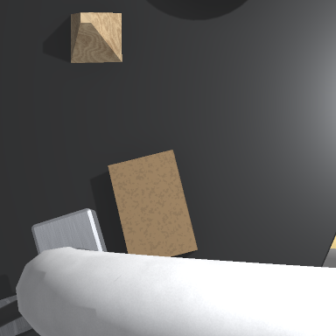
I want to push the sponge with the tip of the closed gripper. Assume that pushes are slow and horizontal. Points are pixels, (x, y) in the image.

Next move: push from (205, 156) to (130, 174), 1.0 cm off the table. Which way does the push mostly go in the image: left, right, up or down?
left

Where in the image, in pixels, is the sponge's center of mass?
(153, 208)

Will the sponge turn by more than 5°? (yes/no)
yes
